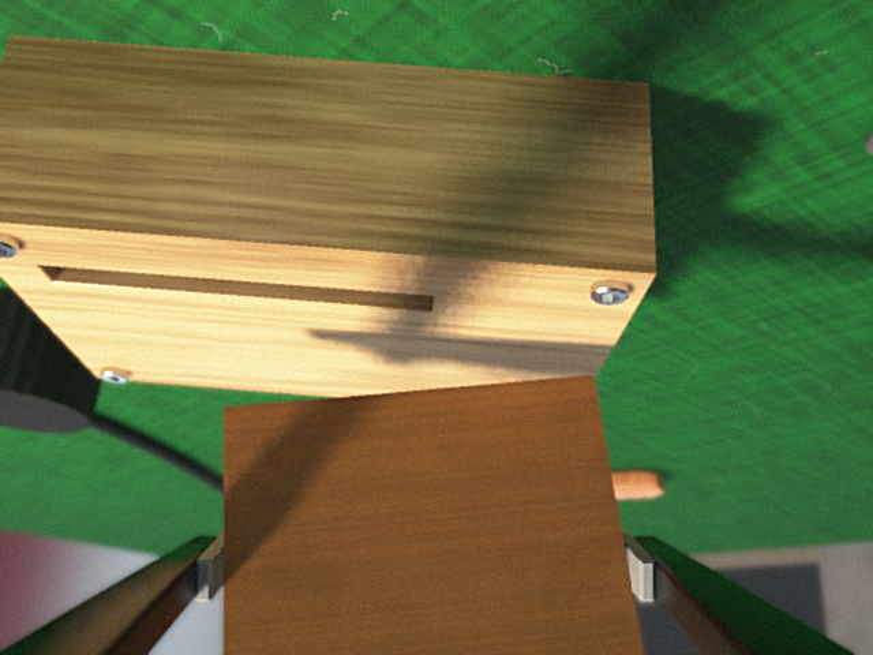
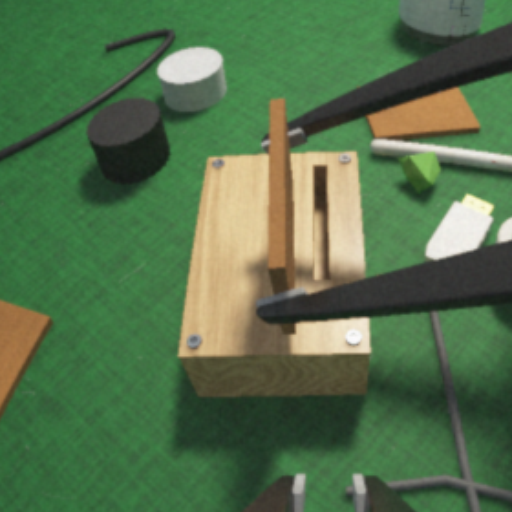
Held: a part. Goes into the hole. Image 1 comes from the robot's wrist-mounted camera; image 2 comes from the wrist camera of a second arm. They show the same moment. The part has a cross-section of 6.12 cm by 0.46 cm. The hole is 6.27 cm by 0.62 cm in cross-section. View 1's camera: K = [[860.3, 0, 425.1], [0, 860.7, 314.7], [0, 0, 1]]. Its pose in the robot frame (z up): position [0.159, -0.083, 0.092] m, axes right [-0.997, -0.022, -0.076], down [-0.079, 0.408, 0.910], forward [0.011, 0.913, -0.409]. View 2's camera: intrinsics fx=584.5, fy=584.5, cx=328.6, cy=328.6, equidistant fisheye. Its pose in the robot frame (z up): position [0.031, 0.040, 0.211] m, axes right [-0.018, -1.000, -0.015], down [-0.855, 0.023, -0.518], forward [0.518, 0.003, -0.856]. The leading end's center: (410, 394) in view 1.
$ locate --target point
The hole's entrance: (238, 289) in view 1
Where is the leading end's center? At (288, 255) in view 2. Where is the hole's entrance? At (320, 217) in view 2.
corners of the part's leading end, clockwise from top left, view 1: (224, 406), (593, 374), (588, 383), (229, 415)
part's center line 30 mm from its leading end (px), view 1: (426, 580)
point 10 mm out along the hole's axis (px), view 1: (228, 346)
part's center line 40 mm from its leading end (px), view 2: (279, 192)
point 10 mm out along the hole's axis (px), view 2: (320, 200)
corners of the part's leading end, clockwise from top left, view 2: (281, 187), (293, 186), (296, 334), (282, 335)
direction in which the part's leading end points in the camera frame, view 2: [0.01, 0.37, 0.93]
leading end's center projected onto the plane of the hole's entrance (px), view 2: (290, 274)
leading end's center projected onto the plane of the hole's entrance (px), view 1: (415, 331)
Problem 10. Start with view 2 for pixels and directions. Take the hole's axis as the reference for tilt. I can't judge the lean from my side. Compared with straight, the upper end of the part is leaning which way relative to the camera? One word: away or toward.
toward
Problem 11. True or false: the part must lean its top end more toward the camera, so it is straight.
False
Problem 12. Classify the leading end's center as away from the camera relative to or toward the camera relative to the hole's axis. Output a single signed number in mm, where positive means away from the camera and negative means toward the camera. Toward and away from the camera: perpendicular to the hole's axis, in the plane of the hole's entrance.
-28.0
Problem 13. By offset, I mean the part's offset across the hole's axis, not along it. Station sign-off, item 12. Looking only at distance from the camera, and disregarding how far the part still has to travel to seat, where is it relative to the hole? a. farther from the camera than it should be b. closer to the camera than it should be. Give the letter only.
b
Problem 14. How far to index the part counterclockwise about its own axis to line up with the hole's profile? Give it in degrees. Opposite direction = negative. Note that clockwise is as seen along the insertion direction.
-1
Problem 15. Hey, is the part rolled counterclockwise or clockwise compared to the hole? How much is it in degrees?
counterclockwise, 1 degree
